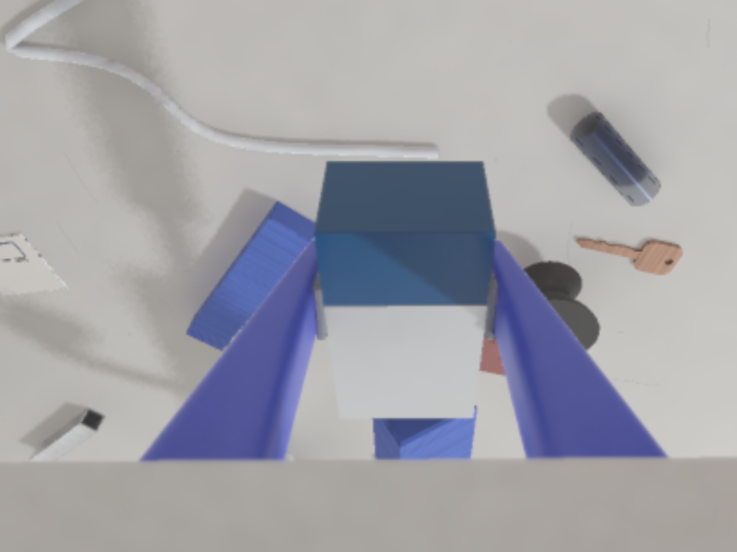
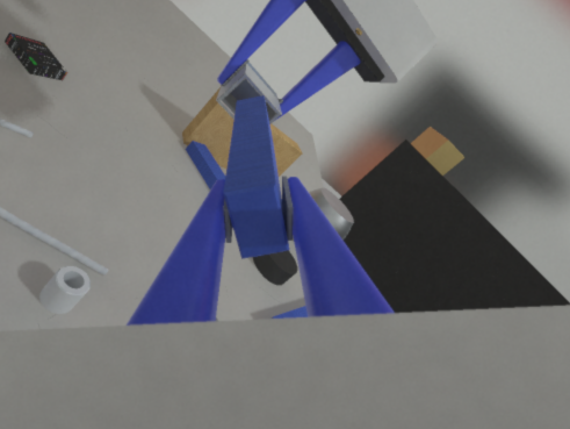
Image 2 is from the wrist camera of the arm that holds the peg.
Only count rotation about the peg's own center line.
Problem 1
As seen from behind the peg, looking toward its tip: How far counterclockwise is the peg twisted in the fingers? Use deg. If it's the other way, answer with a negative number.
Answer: 10
